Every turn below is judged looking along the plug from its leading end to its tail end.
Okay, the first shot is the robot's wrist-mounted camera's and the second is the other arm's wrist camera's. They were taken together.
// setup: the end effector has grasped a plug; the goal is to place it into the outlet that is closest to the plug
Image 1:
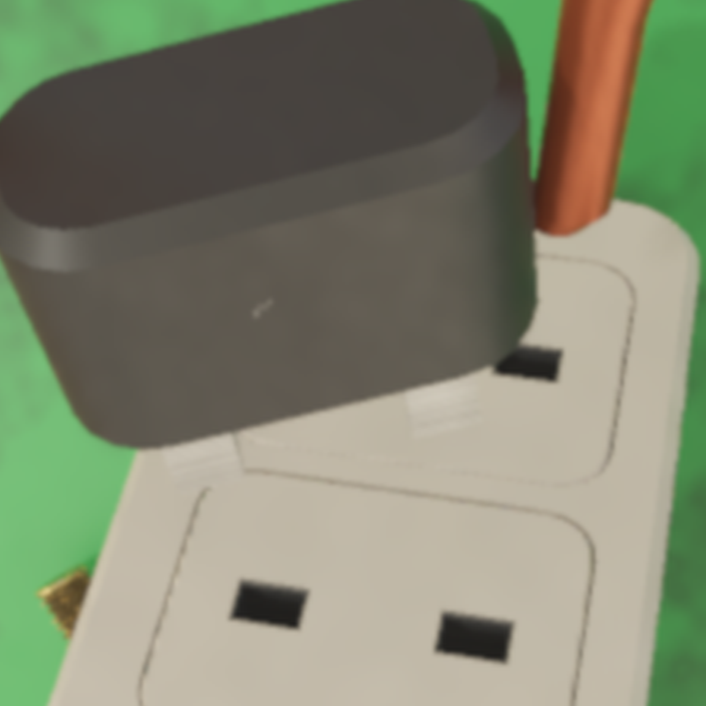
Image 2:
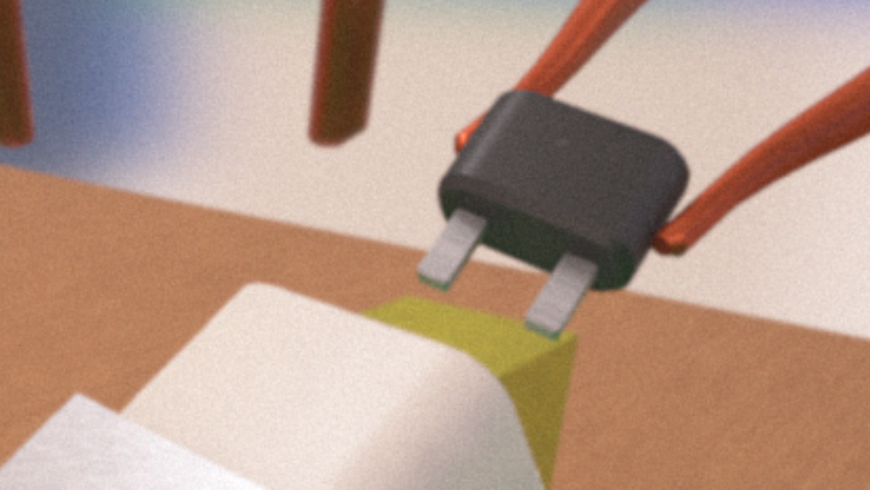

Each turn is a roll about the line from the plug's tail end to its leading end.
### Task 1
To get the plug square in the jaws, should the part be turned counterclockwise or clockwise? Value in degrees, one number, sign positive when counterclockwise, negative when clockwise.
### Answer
9

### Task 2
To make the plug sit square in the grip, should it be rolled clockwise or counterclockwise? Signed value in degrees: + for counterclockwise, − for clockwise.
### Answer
9
